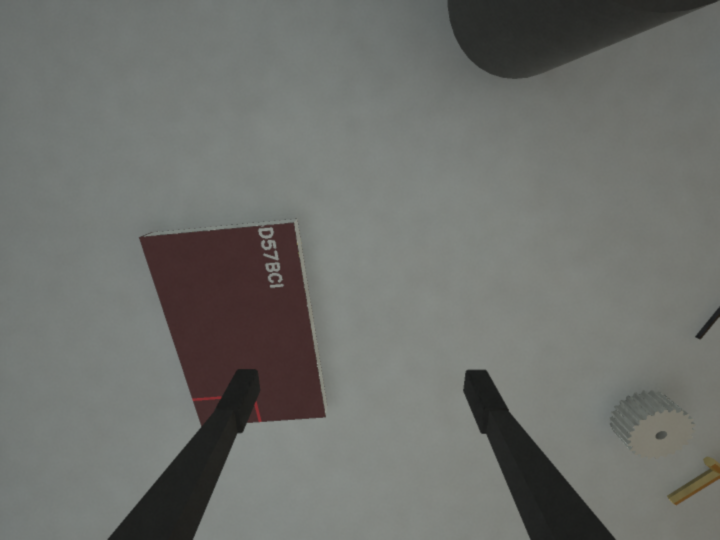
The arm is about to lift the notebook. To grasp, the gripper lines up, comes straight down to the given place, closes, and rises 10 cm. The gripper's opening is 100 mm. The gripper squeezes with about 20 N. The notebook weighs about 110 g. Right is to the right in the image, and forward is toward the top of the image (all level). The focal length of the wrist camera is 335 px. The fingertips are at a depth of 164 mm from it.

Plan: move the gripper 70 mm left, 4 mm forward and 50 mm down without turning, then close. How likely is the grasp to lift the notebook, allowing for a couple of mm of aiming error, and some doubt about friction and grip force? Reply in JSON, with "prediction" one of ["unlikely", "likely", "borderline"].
{"prediction": "borderline"}
